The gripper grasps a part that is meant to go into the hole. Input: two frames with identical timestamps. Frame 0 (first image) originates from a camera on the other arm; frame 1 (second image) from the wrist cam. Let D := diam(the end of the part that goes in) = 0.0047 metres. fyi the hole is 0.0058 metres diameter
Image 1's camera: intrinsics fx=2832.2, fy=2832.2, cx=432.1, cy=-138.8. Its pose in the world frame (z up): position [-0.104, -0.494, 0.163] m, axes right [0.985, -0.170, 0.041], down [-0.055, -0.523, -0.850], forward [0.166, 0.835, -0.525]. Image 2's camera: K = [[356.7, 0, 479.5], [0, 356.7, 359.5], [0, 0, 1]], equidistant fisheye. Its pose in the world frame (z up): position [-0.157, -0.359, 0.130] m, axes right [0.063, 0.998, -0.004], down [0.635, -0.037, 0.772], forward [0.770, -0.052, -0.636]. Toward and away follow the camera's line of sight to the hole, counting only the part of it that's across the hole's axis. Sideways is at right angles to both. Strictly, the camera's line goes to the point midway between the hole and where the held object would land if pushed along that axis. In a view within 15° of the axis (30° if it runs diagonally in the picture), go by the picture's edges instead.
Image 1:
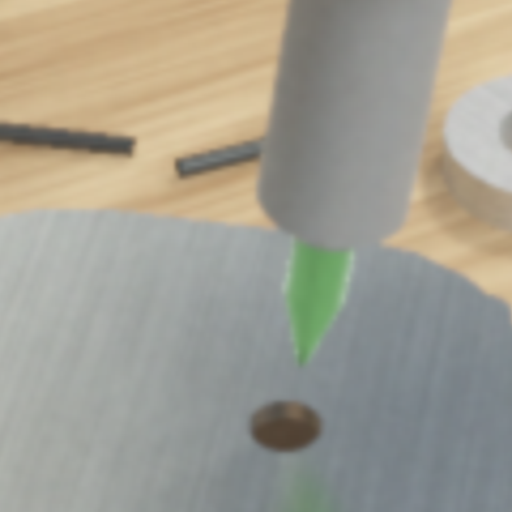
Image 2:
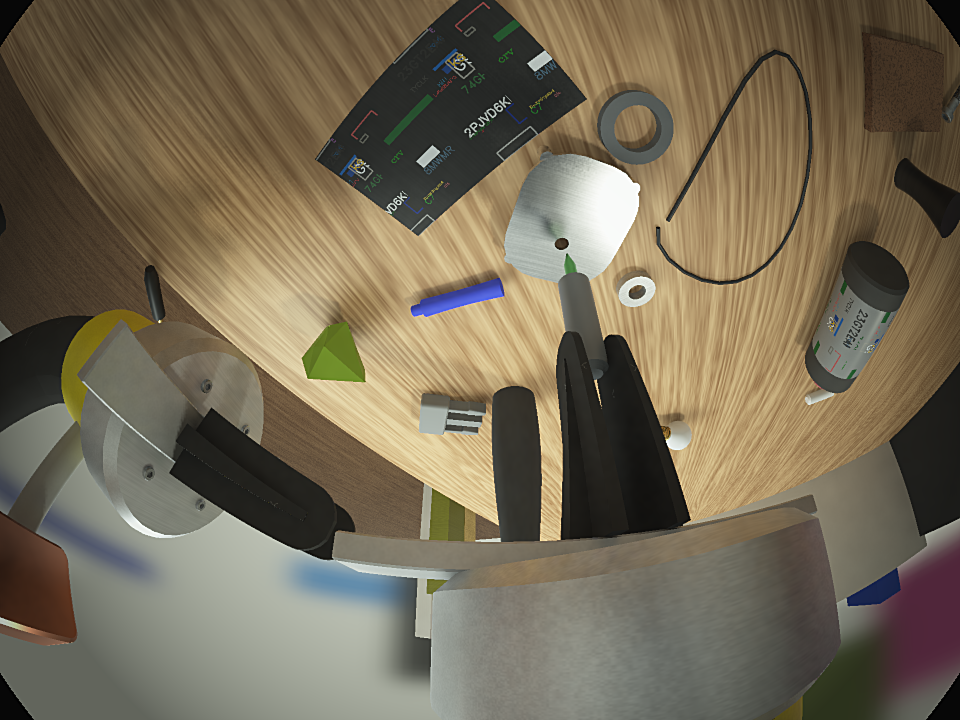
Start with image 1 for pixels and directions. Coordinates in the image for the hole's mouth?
(285, 426)

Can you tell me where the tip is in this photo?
(301, 362)

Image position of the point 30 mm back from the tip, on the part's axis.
(360, 49)

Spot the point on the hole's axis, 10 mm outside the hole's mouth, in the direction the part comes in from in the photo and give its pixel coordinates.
(287, 327)

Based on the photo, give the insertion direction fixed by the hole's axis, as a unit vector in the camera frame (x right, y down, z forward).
[-0.04, 0.85, 0.52]

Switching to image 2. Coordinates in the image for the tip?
(567, 253)

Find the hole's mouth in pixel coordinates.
(561, 243)

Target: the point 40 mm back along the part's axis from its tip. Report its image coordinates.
(584, 337)

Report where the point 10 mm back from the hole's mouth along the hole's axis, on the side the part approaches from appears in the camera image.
(566, 258)

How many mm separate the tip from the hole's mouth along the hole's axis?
5.2 mm

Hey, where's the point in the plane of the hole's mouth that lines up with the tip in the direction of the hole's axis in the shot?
(564, 246)

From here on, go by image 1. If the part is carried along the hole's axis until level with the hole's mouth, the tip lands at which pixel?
(300, 413)

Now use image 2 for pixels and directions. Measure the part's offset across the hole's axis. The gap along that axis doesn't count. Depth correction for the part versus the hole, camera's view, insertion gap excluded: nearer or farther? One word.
nearer

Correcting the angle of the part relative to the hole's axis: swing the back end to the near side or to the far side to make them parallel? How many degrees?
near side, 6 degrees

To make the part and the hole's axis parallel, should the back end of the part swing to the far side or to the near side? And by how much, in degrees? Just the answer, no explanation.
near side, 6 degrees

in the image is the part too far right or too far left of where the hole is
too far right

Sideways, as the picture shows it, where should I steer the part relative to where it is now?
Further left

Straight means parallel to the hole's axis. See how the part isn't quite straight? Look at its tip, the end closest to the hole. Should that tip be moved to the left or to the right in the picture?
Left

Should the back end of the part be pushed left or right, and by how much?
Right, 3°
